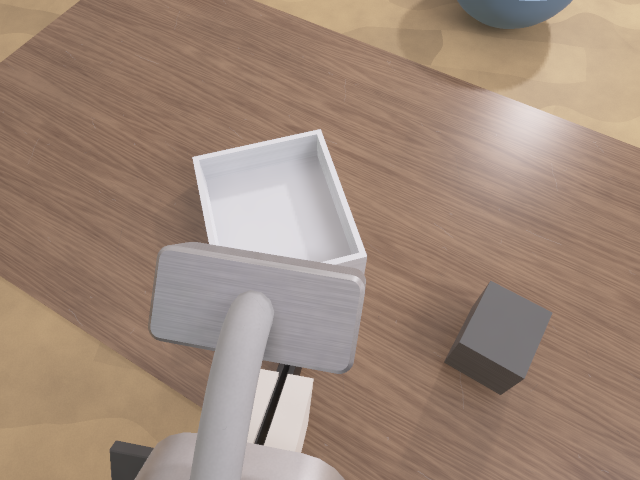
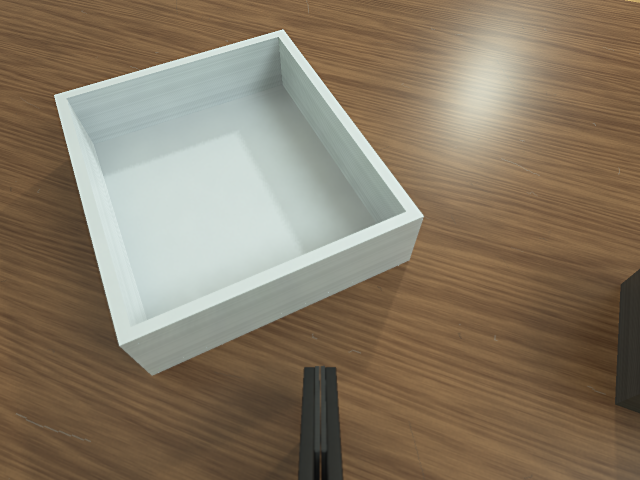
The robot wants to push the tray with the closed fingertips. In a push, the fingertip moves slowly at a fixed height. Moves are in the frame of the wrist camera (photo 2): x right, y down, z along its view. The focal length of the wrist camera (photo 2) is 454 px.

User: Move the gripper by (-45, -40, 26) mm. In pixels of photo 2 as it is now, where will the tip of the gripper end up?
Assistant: (191, 258)

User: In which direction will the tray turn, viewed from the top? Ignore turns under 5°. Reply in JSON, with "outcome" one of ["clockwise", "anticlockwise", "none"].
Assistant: {"outcome": "clockwise"}
